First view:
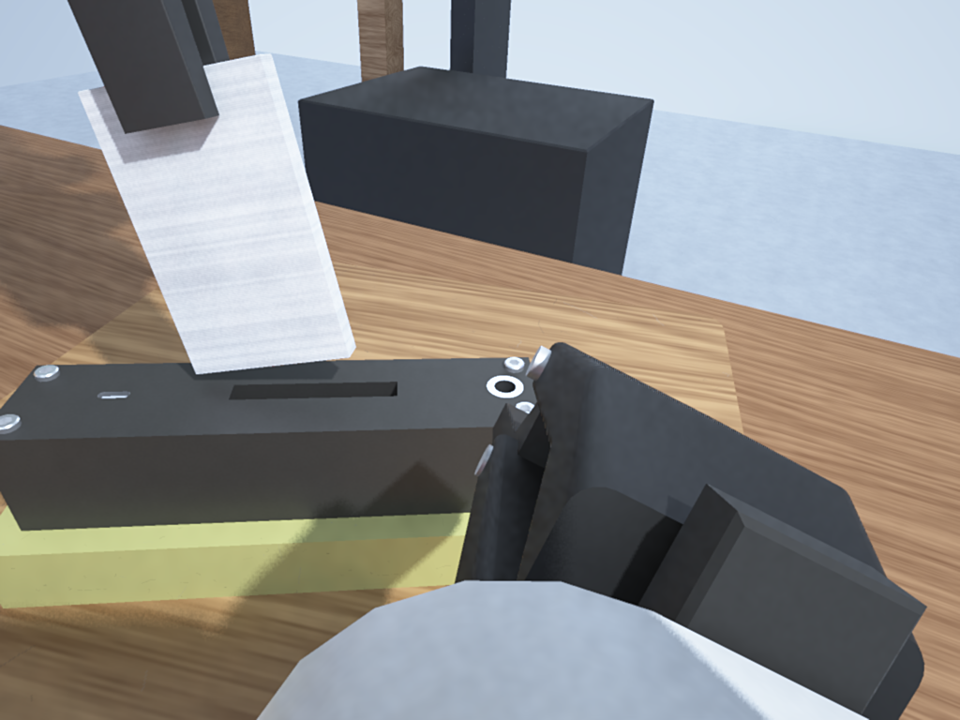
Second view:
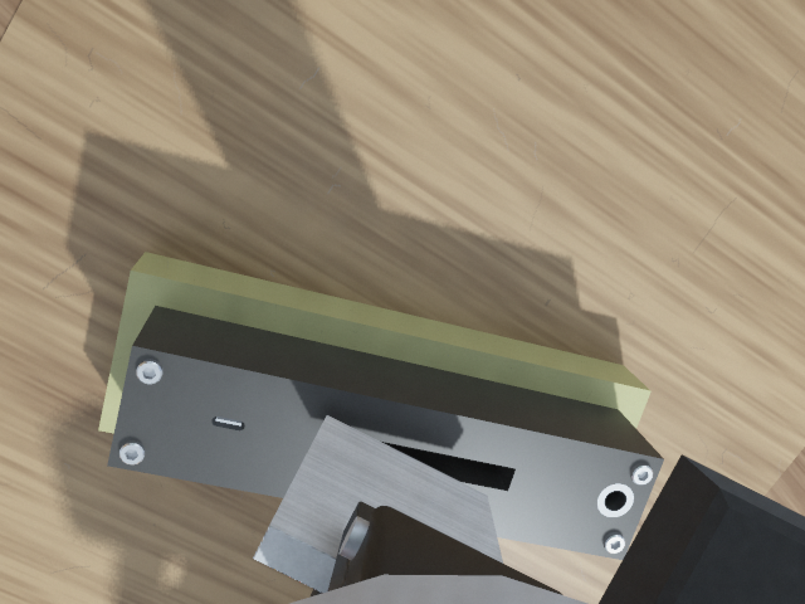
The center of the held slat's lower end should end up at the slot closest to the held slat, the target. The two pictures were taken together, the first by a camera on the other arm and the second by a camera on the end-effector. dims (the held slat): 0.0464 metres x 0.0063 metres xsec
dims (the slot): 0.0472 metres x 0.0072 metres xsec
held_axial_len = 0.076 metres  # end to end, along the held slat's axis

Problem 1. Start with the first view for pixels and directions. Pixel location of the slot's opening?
(315, 390)
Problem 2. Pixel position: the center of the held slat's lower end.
(275, 361)
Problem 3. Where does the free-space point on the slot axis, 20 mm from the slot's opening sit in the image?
(308, 331)
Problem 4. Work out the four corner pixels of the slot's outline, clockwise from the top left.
(234, 384), (397, 381), (397, 396), (228, 399)
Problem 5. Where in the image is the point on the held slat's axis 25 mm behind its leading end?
(246, 278)
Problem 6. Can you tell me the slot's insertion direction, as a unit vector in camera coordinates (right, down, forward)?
[-0.04, 0.83, 0.56]
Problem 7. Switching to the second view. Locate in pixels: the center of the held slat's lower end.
(401, 465)
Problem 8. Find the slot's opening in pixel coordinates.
(431, 464)
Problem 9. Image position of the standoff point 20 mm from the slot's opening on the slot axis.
(444, 503)
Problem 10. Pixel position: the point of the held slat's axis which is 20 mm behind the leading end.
(399, 491)
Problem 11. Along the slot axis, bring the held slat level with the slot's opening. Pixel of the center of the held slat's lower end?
(397, 449)
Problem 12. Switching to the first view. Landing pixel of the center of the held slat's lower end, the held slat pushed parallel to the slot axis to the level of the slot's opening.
(279, 386)
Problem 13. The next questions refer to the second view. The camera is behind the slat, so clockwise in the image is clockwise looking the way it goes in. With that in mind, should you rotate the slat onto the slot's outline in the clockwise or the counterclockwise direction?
Rotate it in the counterclockwise direction.
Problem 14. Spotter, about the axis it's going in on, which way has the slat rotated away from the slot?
Clockwise
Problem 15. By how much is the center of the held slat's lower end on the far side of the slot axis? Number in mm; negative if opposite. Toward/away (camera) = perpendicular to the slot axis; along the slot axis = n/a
-7
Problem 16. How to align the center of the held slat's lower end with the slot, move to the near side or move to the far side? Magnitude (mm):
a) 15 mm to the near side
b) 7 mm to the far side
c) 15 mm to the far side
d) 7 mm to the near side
b
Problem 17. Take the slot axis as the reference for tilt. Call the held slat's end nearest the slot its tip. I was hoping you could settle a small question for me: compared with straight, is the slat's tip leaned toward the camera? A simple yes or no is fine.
No
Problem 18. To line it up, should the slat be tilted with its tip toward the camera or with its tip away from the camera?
Tilt it 14° with its tip toward the camera.
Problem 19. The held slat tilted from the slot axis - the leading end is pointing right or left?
Right
